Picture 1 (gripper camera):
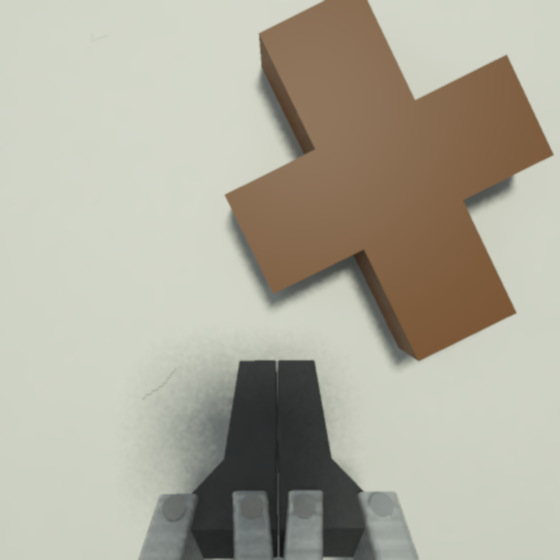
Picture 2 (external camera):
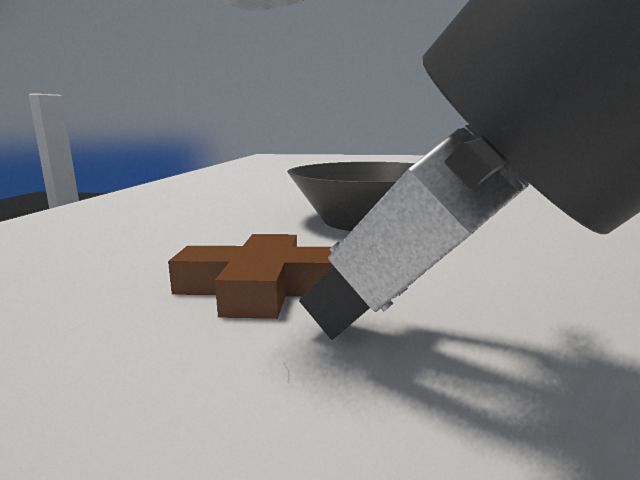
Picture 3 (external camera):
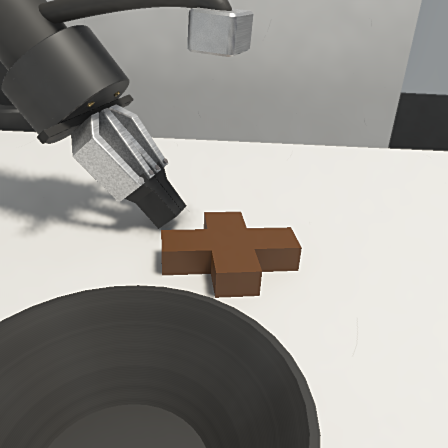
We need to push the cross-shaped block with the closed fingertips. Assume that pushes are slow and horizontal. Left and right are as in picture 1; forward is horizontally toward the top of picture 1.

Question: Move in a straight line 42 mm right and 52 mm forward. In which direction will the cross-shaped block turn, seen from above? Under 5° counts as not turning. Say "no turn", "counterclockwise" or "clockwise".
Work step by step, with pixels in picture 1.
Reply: The push goes from [277, 382] to [433, 192].
In picture 1, it goes mostly up.
The center of mass is at [380, 181].
The push's line passes right of the center of mass.
Pushing up, right of the center of mass, turns it counterclockwise.
Answer: counterclockwise

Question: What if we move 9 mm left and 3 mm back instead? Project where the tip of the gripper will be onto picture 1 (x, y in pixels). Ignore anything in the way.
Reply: [245, 392]
